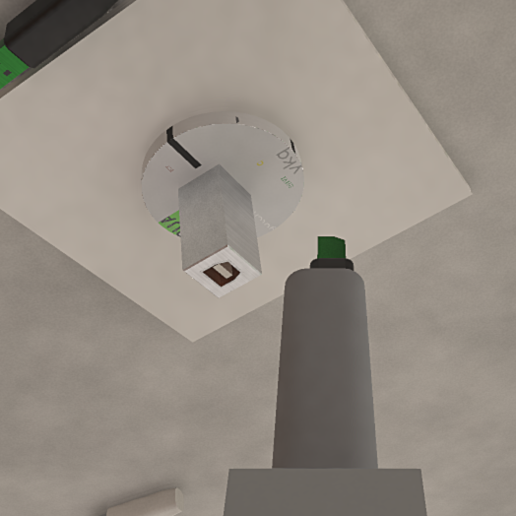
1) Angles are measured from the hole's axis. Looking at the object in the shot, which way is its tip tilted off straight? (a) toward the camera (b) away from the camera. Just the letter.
b

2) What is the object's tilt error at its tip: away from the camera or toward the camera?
The tip is off by 15° away from the camera.

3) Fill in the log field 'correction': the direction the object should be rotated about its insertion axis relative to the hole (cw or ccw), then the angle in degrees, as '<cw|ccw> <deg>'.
ccw 33

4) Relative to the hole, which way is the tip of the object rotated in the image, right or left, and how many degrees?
Right, 8 degrees

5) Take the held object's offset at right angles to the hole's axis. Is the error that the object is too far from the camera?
No

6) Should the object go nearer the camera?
No

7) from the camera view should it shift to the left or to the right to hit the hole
to the left

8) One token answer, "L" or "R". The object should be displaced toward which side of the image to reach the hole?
L

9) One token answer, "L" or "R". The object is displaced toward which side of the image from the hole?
R
